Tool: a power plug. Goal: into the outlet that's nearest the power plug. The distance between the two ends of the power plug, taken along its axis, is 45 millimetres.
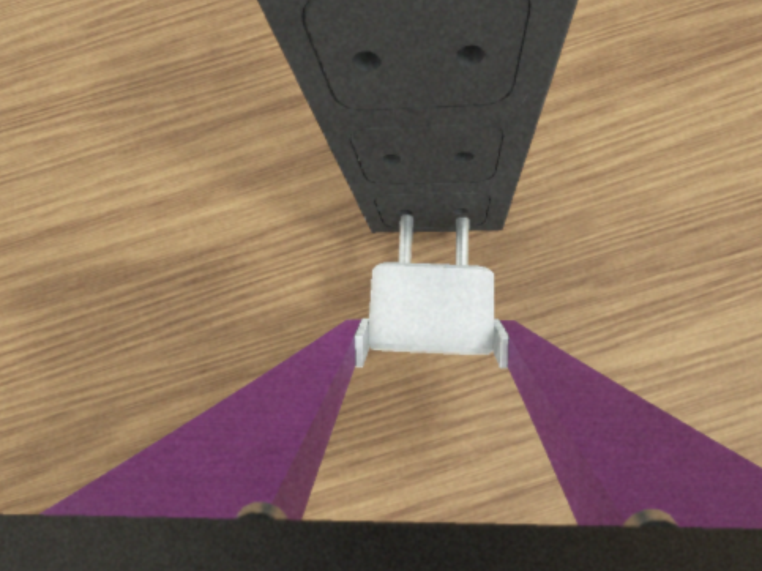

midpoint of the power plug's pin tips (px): [434, 217]
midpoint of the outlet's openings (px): [432, 212]
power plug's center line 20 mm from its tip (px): [432, 274]
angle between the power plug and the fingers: 66°
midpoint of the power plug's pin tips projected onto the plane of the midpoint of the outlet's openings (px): [434, 213]
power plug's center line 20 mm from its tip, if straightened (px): [435, 273]

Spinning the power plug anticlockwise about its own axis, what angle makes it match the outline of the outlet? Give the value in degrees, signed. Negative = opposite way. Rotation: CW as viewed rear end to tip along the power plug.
4

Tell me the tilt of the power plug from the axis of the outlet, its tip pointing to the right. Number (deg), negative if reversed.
2

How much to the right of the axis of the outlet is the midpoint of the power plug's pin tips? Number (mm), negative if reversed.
1

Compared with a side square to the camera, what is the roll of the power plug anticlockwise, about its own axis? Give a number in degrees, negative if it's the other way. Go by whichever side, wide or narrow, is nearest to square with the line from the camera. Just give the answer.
-1

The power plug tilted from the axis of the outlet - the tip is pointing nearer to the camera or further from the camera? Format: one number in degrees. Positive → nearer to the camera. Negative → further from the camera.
2
